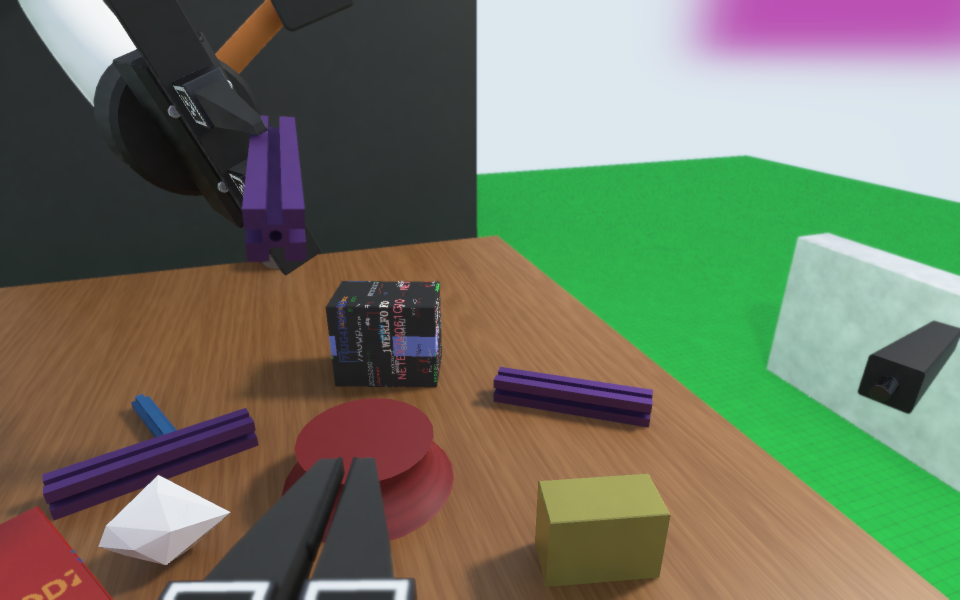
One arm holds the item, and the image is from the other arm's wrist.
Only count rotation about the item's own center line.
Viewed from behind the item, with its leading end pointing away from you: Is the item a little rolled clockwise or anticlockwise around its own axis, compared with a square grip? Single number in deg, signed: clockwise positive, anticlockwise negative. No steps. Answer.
-25
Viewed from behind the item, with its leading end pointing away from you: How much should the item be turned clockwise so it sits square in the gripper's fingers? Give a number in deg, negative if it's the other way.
25
